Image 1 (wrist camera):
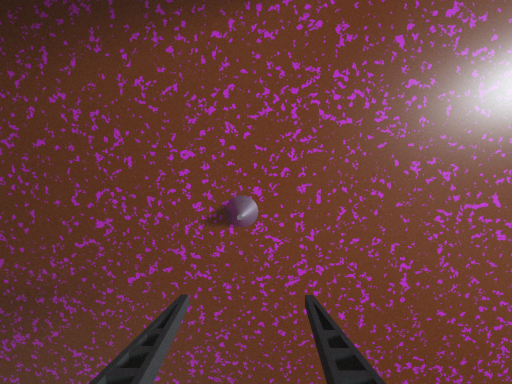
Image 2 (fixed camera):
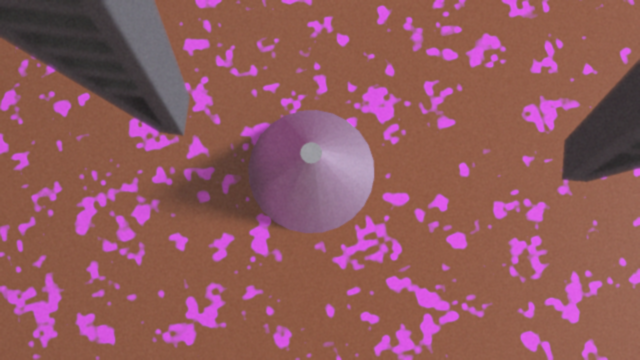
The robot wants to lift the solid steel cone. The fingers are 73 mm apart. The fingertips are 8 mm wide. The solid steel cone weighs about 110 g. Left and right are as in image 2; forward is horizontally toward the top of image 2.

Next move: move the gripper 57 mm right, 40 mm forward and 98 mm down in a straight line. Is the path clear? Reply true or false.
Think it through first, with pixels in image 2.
Path of the gripper's tip: (374, 137) to (542, 90)
Height above the table: 133 mm to 36 mm
Nothing is in the way.
Answer: true
